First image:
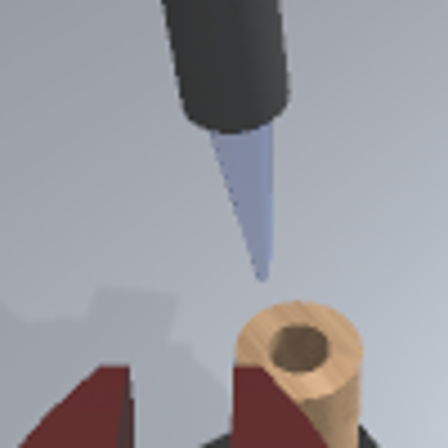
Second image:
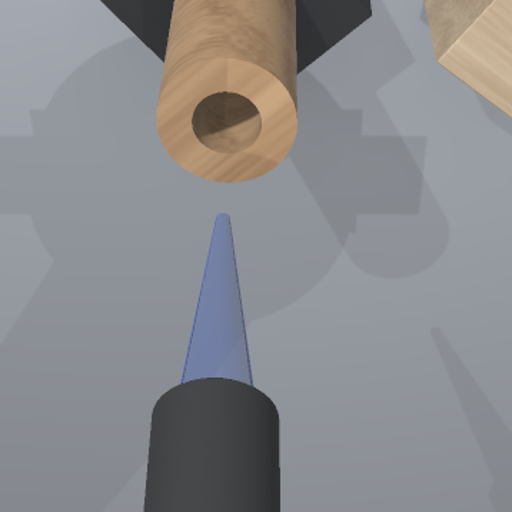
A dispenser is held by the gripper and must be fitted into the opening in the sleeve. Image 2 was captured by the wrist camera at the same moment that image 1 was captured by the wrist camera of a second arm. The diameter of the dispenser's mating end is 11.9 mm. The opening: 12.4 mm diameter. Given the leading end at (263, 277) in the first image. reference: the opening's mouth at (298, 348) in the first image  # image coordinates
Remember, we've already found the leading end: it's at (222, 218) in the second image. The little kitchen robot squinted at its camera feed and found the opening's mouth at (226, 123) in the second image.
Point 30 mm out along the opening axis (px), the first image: (297, 241)
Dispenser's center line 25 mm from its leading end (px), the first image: (248, 180)
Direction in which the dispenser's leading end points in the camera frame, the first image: [0.10, 0.75, 0.65]
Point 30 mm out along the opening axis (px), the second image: (219, 224)
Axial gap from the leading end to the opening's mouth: 1.92 cm
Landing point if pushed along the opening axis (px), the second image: (227, 155)
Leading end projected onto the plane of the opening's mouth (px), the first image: (265, 344)

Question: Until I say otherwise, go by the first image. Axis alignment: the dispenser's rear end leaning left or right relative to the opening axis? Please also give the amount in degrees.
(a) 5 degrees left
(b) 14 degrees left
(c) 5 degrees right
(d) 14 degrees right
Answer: a

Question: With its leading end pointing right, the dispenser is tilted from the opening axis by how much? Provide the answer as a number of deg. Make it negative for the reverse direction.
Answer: +5

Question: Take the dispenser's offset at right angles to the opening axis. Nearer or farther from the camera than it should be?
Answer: farther

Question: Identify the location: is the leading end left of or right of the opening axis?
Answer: Left

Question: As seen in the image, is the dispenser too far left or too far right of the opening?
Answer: Too far left

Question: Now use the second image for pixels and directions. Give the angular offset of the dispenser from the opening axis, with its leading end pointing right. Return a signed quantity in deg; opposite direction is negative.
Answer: -1
